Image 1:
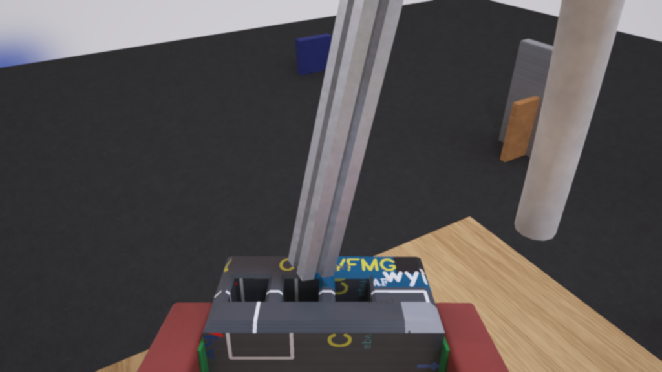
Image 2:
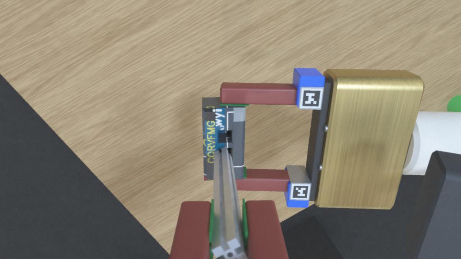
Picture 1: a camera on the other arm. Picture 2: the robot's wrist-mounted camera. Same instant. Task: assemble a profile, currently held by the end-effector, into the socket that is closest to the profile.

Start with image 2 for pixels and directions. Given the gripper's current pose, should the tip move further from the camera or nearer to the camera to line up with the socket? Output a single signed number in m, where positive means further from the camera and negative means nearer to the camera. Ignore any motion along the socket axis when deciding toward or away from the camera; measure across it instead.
0.0029
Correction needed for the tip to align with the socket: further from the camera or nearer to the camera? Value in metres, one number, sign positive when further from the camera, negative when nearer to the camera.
0.0029
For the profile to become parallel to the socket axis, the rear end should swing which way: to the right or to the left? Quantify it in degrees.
1° right
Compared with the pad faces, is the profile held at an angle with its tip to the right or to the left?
left
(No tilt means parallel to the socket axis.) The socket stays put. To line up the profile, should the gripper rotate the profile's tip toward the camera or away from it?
Rotate the tip 11° toward the camera.
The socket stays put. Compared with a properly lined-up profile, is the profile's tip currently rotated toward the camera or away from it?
The tip is rotated 11° away from the camera.
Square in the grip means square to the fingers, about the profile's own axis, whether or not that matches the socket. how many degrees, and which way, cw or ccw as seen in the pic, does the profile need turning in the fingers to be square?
27° cw
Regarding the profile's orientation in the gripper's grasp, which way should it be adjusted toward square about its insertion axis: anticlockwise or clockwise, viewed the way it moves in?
Clockwise
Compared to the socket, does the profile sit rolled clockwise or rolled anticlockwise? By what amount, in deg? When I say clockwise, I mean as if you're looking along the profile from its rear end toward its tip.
28° anticlockwise
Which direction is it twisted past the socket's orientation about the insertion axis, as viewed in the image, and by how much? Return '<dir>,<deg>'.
counterclockwise,28
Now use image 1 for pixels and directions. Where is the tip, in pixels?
(310, 267)
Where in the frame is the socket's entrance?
(300, 287)
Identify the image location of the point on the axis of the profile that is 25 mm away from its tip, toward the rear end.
(327, 191)
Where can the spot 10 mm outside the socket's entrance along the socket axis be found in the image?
(300, 258)
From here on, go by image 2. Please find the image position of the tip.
(223, 154)
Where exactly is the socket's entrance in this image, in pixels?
(225, 154)
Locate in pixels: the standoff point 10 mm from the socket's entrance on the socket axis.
(225, 160)
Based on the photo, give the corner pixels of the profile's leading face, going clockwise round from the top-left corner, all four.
(214, 152), (225, 146), (231, 157), (220, 163)
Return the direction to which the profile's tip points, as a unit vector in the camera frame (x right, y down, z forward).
[-0.04, -0.20, 0.98]
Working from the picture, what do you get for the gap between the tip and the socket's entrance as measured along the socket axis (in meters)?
0.0054
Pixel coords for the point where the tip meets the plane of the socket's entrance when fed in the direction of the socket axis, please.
(222, 151)
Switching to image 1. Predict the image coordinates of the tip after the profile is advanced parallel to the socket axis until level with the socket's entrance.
(310, 282)
